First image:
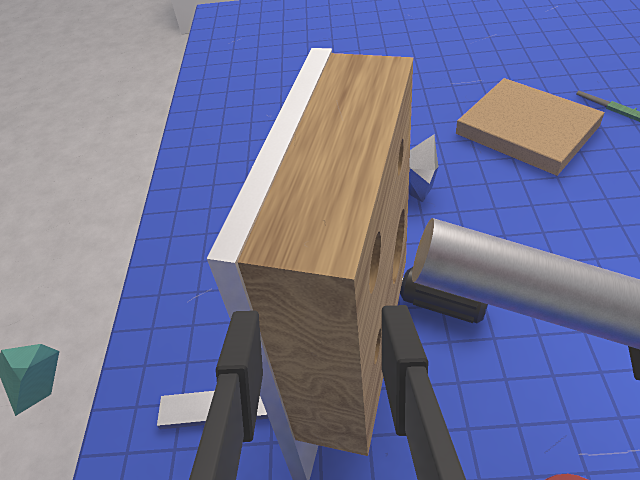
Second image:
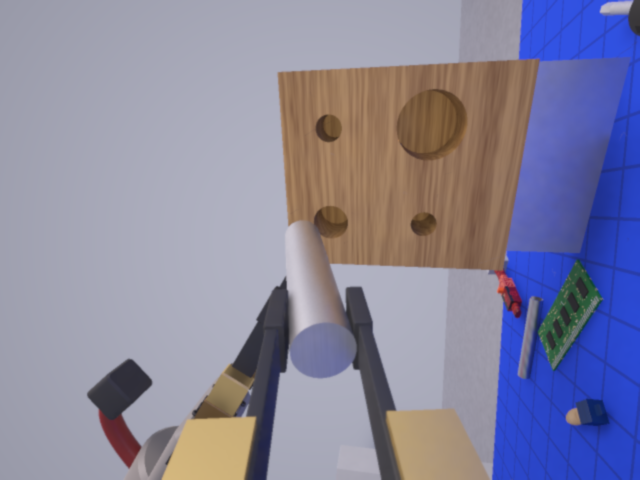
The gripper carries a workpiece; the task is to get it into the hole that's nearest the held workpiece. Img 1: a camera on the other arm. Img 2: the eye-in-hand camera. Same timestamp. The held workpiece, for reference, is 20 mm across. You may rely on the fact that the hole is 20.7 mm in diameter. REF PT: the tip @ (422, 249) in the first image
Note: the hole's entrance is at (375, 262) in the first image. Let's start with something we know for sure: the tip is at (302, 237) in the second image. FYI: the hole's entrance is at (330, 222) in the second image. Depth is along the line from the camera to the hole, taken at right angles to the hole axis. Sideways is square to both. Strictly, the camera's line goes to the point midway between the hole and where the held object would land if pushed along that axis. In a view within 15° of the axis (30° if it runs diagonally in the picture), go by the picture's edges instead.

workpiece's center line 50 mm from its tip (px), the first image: (583, 297)
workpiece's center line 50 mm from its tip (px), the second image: (309, 275)
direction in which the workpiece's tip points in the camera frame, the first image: [-0.96, -0.28, 0.01]
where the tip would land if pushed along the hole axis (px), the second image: (307, 228)
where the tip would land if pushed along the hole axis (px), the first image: (372, 243)
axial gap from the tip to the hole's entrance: 15.4 mm
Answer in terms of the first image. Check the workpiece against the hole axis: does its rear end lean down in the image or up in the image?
down
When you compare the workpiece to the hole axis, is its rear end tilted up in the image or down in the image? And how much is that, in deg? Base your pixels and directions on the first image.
down, 9 deg
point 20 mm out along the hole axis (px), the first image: (436, 271)
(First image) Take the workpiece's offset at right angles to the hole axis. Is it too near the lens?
Yes
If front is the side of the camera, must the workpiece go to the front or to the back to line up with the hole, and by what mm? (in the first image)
To the back, 13.5 mm.
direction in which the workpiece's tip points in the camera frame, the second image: [-0.11, -0.34, 0.93]
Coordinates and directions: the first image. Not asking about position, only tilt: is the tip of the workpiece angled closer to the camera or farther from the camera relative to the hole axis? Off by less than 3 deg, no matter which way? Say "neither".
closer
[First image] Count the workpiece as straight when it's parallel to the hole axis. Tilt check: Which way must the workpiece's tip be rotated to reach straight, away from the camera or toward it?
The tip must be rotated 13° away from the camera.
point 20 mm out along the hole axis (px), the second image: (325, 234)
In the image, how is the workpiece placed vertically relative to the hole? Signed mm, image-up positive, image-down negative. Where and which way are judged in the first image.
+5.9 mm
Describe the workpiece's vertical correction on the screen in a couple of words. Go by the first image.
Move it down
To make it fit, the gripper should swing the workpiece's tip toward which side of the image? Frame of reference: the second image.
Right
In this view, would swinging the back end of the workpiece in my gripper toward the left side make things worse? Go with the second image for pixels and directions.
No
